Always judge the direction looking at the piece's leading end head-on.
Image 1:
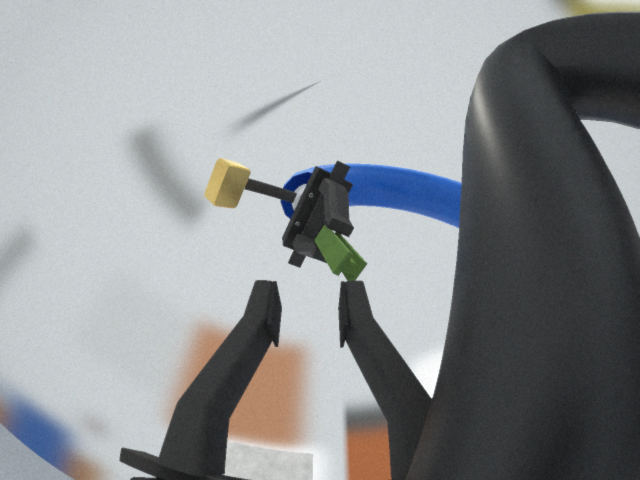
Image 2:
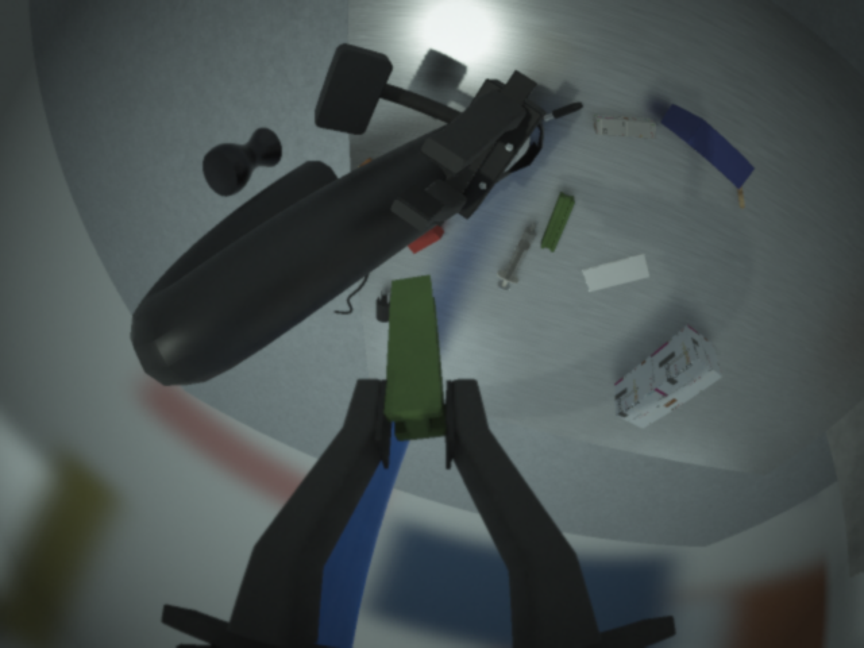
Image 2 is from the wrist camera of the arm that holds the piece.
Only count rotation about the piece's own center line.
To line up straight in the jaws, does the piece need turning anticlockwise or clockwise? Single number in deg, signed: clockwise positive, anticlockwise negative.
-8.4
